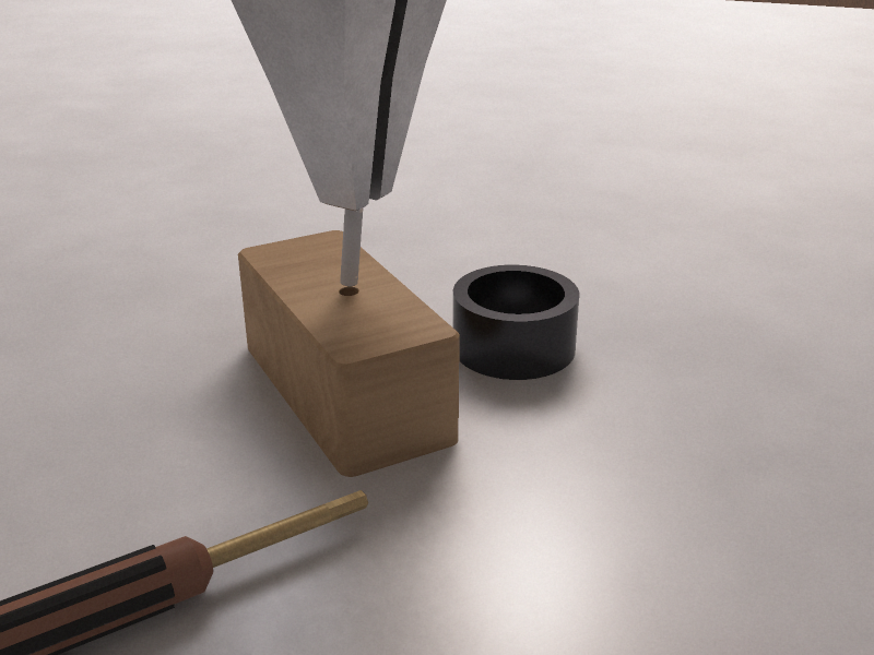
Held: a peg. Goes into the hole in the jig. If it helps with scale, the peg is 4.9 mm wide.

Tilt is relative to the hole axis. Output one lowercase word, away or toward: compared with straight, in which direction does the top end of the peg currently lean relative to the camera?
away
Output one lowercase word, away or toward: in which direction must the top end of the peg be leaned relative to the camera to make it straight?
toward
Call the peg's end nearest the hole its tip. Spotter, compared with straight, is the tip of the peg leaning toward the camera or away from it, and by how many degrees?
Toward the camera, 6°
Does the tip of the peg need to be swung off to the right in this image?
Yes.
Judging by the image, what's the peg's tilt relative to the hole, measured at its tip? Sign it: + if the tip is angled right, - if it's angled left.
-6°
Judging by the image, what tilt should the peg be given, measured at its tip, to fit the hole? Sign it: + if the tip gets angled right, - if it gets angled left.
6°
